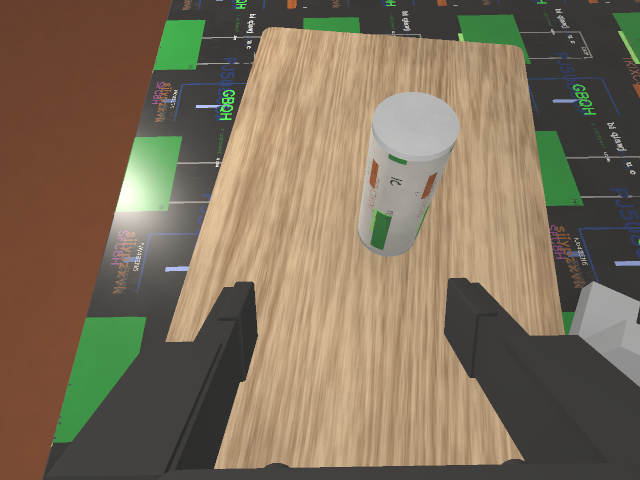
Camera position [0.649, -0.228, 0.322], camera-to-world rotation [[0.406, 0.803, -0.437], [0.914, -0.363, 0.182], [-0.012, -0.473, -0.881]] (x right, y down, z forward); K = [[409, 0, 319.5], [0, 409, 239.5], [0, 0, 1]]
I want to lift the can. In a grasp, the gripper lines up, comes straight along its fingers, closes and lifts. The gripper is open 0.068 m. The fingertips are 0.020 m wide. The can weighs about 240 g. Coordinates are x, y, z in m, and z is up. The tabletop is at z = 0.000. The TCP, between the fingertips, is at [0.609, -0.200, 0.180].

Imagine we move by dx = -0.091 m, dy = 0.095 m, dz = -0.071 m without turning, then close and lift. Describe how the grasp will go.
It's held firmly, and lifts cleanly.

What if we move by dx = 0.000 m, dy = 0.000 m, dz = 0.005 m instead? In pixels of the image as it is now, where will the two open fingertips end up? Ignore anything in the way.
[255, 304] and [450, 301]

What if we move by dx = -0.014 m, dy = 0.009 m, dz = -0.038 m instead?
[277, 302] and [424, 300]

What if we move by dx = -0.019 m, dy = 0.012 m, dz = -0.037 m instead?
[278, 290] and [425, 287]

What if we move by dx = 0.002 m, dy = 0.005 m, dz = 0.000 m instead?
[271, 308] and [460, 305]
